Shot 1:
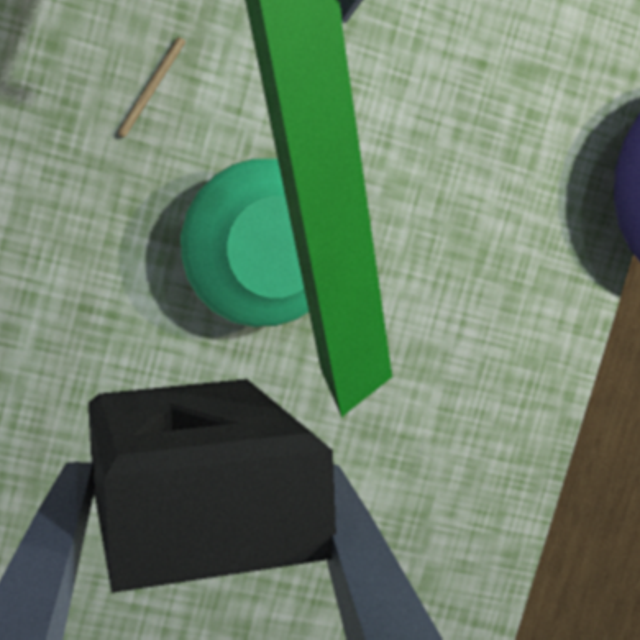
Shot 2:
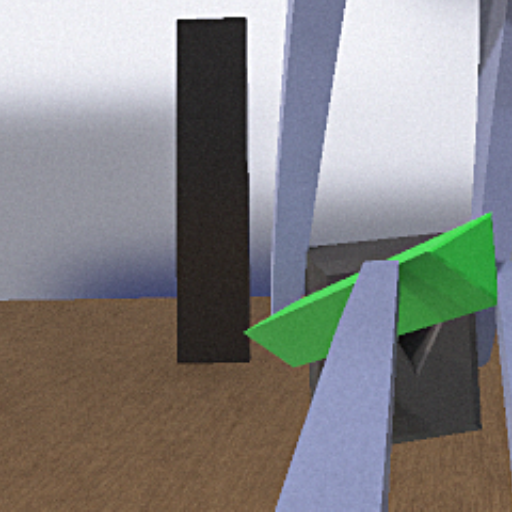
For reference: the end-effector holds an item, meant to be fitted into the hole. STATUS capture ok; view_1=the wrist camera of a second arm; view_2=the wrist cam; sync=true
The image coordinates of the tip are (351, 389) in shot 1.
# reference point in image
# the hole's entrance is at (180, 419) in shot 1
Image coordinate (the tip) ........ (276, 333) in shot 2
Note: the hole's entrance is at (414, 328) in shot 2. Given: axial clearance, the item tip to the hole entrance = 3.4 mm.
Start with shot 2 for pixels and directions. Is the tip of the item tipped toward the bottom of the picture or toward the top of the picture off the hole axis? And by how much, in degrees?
down, 22°
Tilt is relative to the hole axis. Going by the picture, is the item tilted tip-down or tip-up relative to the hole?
tip-down
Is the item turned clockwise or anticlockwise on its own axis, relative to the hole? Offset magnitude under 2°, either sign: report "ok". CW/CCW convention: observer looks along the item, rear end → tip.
anticlockwise
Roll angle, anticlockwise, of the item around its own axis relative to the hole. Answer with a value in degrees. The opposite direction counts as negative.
20
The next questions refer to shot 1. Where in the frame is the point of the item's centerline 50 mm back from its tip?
(307, 145)
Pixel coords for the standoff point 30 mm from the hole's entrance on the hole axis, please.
(172, 258)
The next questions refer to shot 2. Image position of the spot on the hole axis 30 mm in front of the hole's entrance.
(452, 370)
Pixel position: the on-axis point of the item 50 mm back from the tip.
(377, 293)
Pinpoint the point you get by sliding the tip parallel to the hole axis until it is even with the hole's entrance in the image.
(275, 329)
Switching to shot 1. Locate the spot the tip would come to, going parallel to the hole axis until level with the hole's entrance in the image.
(352, 407)
